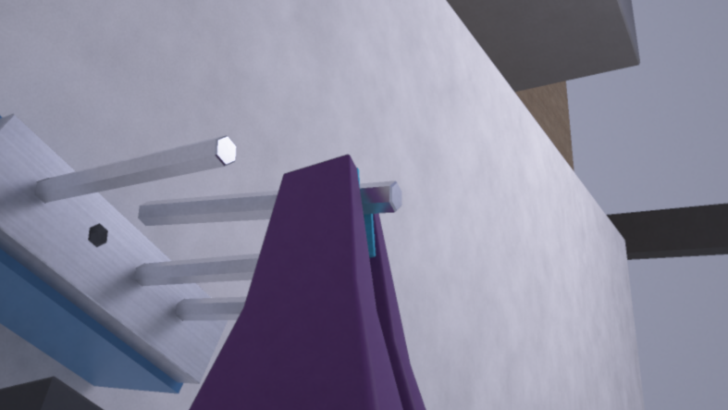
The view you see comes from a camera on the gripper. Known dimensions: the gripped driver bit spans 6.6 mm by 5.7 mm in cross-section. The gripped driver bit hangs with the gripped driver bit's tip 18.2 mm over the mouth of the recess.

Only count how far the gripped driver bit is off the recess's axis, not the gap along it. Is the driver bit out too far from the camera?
Yes
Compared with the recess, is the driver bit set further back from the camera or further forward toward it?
Further back
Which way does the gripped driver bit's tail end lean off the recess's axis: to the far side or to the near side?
Far side
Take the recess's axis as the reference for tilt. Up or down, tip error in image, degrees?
Up 3.6°
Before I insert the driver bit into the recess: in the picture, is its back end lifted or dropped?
Dropped
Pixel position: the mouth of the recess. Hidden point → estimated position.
(98, 235)
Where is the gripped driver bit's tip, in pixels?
(145, 213)
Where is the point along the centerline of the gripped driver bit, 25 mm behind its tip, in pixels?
(219, 208)
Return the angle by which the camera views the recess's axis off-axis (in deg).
34.8°
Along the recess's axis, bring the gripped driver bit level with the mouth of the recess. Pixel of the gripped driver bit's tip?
(103, 220)
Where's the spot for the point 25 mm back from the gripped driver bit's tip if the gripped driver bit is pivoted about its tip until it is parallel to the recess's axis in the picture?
(214, 202)
